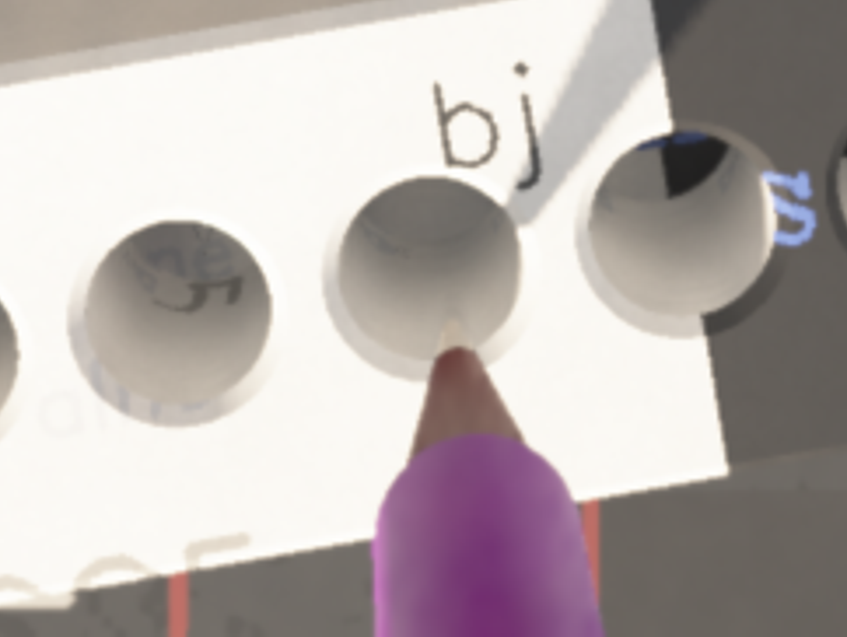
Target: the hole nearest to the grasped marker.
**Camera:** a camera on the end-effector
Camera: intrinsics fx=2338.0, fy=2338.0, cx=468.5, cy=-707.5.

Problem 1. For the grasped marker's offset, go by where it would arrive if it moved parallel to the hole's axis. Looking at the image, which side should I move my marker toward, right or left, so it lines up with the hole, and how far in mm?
Left, 2 mm

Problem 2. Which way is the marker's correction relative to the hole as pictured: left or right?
Left

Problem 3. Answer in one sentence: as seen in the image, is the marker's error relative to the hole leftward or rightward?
Its error is rightward.

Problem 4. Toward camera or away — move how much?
4 mm toward the camera.

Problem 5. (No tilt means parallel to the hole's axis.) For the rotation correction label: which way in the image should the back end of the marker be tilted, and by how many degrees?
Left, 1.8°
